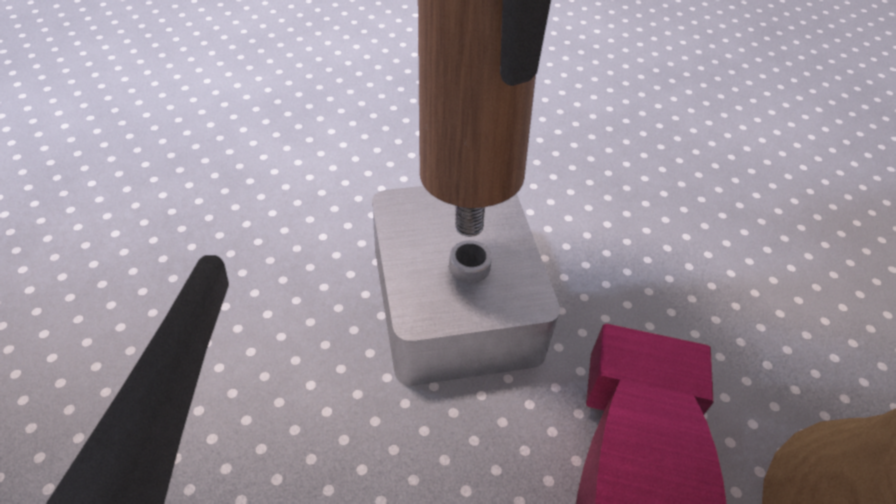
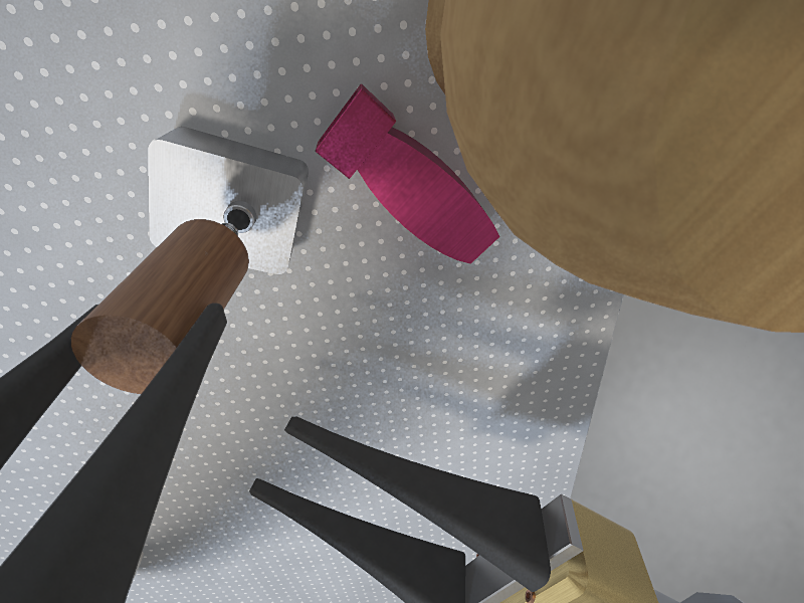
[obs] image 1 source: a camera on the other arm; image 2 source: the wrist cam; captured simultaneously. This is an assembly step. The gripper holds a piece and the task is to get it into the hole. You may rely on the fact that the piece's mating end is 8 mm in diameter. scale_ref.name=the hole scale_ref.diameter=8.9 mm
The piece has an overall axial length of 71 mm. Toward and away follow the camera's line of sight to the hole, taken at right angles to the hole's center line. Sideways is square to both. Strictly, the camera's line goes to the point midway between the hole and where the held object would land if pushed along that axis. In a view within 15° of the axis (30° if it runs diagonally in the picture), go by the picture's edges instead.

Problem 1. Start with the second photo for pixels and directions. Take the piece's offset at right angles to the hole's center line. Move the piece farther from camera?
No
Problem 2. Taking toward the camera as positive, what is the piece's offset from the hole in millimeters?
-1.3 mm
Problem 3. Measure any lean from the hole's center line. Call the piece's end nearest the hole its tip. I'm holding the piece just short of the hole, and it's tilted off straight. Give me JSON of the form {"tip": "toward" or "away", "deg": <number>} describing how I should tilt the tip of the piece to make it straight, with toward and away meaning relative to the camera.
{"tip": "away", "deg": 3}
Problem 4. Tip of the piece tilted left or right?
Right
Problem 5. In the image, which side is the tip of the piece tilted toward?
Right
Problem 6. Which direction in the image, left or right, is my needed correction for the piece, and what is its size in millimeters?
Right, 0.9 mm
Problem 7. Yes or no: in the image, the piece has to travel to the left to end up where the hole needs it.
No
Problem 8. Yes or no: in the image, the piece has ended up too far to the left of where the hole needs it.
Yes
